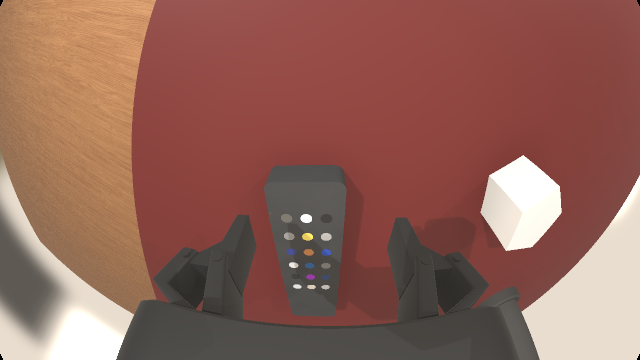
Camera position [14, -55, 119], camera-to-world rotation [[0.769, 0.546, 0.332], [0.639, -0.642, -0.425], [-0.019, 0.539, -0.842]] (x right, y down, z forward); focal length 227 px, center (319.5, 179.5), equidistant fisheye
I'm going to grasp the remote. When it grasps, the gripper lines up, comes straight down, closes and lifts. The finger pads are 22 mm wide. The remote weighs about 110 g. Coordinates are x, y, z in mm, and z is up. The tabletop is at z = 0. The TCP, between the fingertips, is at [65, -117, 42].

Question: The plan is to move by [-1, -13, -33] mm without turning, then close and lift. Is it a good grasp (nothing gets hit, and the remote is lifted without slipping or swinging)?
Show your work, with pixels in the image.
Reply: Open fingertips: [254, 204] and [362, 207]
Their height above the table: 10 mm
Way in: clear.
The fingers overlap it by 9 mm from their tips.
Width at the pads: 45 mm
Once gripped, the pads press on it head-on.
Weight: about 110 g
Center of mass: [310, 265], 62 mm horizontally from the middle of where it's gripped
The pads can hold that.
Answer: Yes.
